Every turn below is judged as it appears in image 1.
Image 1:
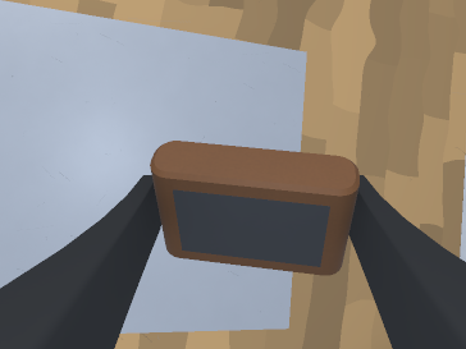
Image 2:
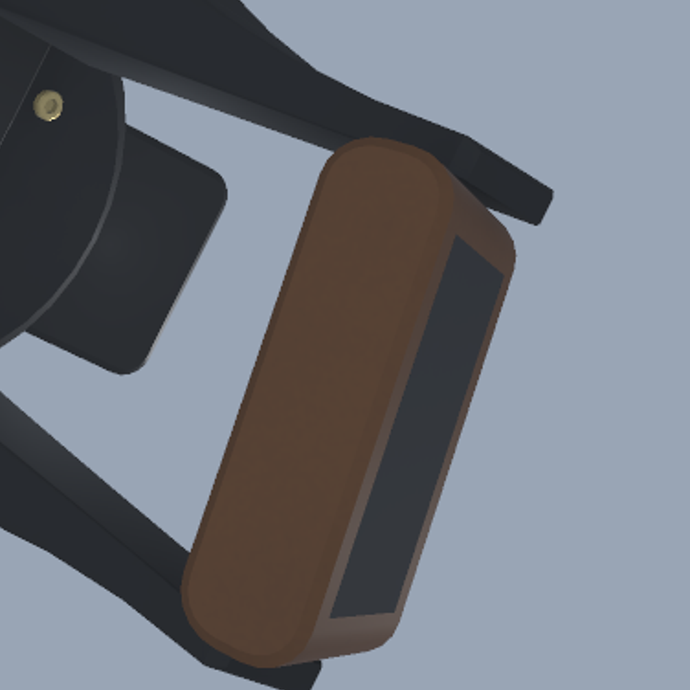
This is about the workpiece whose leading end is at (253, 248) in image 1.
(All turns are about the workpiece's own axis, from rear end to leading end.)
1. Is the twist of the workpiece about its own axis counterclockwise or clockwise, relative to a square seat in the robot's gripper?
Clockwise
